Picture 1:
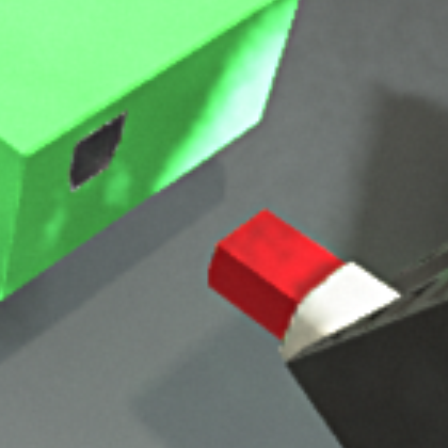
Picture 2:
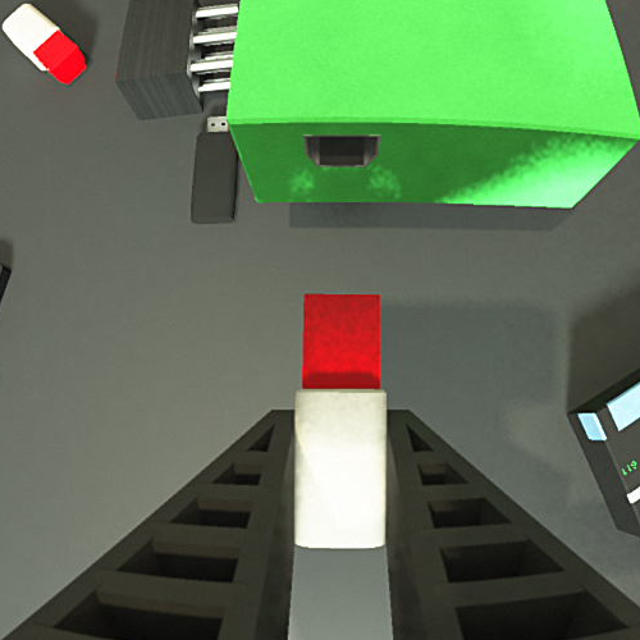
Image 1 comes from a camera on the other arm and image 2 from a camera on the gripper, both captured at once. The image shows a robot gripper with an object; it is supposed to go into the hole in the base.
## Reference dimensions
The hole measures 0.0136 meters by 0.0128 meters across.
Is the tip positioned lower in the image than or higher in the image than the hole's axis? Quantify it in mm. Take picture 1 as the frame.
0 mm
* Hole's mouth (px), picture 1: [95, 153]
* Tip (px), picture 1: [232, 249]
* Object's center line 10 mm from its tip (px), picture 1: [281, 284]
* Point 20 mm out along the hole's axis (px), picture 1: [182, 214]
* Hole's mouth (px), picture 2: [341, 151]
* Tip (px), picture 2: [341, 301]
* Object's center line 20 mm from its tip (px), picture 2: [340, 411]
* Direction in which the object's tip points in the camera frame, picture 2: [0.01, -0.98, 0.22]
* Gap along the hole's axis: 31 mm
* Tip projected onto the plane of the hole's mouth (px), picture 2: [341, 151]
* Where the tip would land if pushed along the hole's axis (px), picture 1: [95, 153]

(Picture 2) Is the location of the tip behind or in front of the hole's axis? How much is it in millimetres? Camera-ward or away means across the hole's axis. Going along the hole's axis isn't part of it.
0 mm
